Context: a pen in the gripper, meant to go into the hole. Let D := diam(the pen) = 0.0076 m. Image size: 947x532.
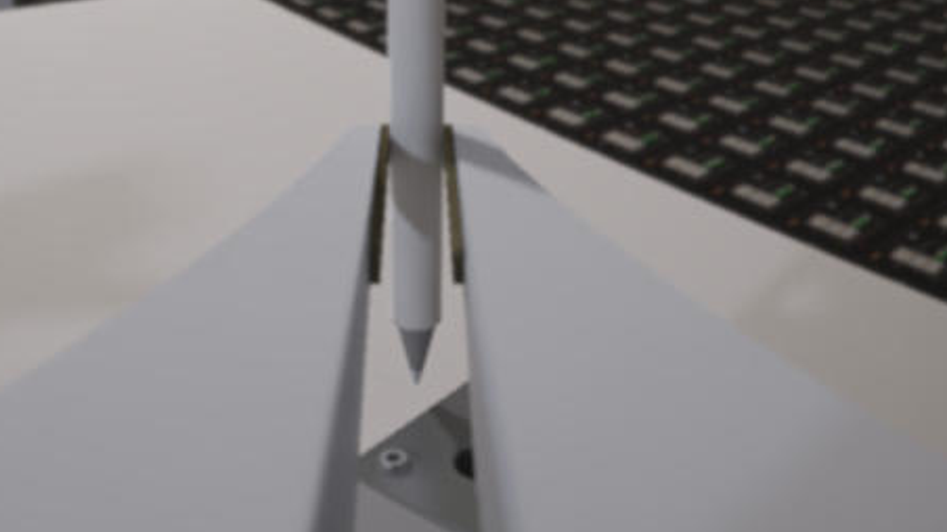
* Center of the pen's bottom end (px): (416, 383)
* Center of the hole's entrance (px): (482, 461)
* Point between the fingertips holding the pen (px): (416, 137)
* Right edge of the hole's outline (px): (511, 461)
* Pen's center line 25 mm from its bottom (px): (416, 241)
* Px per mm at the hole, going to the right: 7.1
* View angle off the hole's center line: 49 deg
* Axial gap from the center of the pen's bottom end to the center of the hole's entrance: 2 mm
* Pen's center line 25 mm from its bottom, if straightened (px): (417, 244)
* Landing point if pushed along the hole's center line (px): (416, 392)
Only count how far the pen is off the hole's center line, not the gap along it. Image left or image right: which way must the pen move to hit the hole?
Image right
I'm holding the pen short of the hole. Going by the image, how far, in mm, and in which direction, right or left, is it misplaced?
10 mm, left
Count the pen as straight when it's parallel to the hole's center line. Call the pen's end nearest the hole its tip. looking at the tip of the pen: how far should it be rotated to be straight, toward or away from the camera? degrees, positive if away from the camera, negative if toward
+2°
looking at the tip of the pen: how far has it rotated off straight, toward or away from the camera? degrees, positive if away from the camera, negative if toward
-2°
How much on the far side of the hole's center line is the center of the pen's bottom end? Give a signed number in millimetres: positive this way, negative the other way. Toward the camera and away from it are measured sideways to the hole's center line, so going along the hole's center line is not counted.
17
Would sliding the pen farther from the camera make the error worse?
Yes
